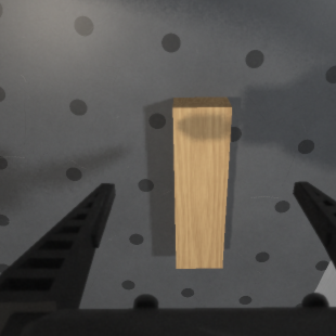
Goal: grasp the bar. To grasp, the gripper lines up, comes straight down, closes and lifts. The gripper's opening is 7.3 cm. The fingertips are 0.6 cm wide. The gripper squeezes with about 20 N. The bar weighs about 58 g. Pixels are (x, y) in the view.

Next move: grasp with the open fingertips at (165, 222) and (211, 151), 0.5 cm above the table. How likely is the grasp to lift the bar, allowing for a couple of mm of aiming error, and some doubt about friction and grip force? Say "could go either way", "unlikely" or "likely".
unlikely
